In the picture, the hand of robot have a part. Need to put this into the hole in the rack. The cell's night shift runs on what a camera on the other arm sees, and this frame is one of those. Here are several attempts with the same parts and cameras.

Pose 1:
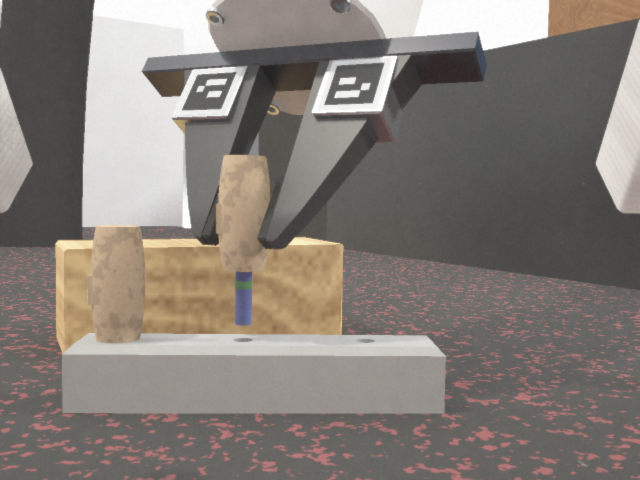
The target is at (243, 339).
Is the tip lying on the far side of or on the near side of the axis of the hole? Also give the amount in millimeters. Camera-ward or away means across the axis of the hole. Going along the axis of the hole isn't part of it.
0.0 mm
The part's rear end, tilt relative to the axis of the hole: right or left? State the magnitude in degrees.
0 degrees
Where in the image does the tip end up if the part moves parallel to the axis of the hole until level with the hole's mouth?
(243, 339)

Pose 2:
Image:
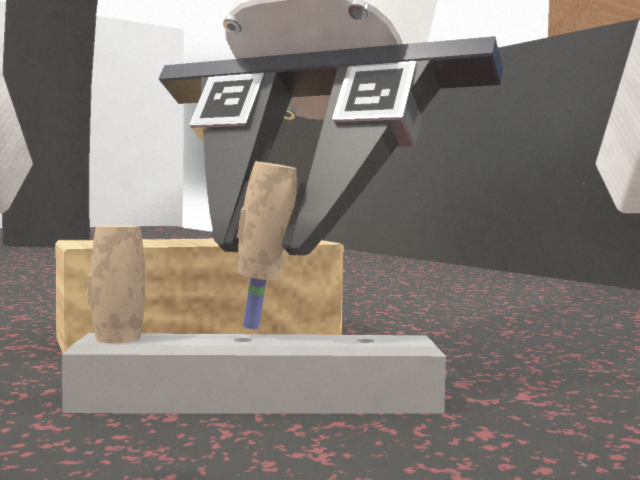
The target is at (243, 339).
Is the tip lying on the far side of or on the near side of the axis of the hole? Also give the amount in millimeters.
3.4 mm to the far side
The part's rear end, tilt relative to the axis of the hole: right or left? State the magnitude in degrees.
8 degrees right
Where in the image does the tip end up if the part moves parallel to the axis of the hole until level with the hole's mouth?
(250, 336)

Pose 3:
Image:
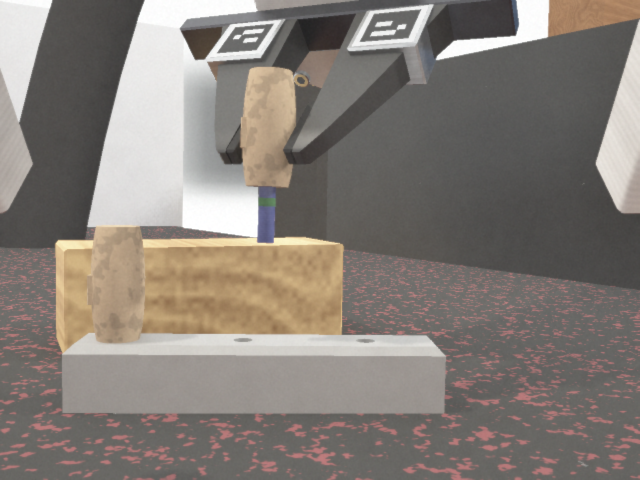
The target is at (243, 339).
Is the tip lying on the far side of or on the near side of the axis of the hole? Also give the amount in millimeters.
2.6 mm to the near side
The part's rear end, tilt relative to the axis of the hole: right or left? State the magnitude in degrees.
1 degree right
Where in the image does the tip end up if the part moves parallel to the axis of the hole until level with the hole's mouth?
(264, 342)

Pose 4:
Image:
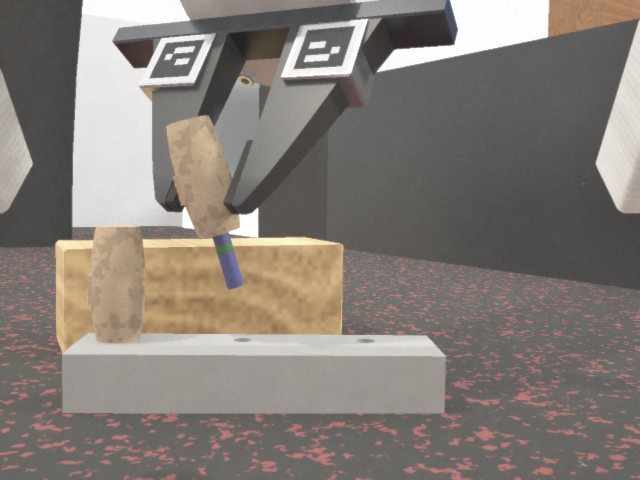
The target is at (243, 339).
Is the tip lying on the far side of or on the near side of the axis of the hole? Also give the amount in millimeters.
1.7 mm to the near side
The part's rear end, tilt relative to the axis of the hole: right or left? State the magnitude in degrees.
16 degrees left
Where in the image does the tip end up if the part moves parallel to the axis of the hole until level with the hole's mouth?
(235, 341)

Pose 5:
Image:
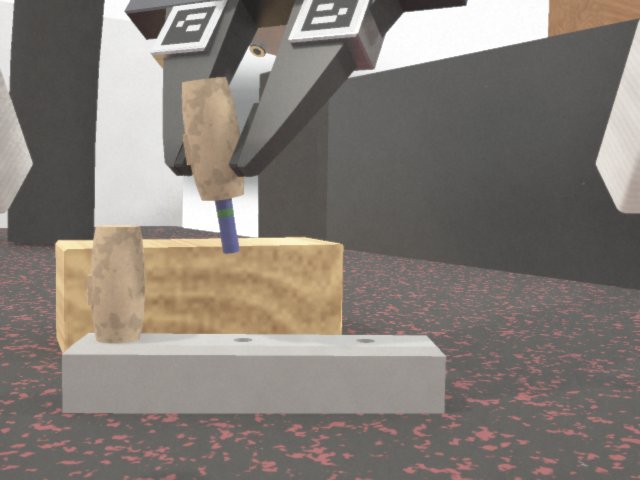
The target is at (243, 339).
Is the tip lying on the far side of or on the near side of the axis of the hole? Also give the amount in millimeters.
0.5 mm to the near side
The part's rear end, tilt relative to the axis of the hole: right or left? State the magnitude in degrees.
9 degrees left
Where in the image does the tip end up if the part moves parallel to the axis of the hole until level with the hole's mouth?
(230, 340)

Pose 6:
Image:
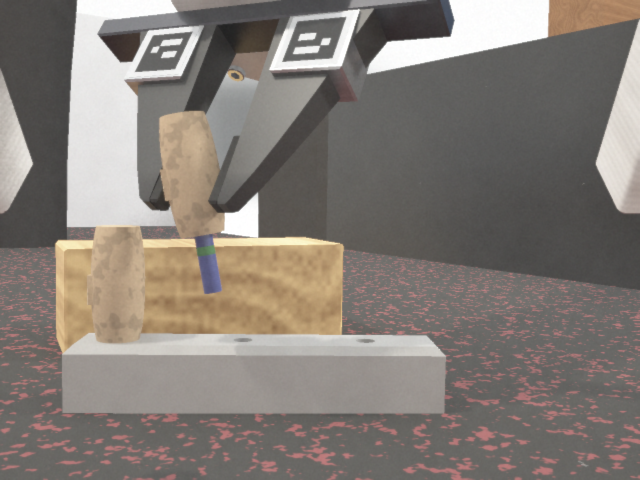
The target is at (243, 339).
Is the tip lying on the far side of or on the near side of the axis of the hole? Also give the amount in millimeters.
8.3 mm to the near side
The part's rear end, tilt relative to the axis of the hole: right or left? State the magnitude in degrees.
10 degrees left
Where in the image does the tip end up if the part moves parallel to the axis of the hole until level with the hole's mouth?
(212, 348)
